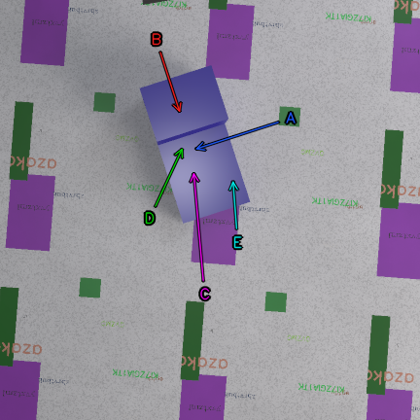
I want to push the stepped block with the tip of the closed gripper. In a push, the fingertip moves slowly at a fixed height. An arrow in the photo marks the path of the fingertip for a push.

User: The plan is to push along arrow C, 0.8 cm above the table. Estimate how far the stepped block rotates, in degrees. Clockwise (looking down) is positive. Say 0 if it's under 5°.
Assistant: 0

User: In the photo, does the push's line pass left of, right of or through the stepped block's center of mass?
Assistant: Through it

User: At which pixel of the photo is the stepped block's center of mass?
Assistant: (190, 131)

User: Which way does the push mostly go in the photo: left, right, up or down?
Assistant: up

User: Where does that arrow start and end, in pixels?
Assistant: From (203, 280) to (193, 173)
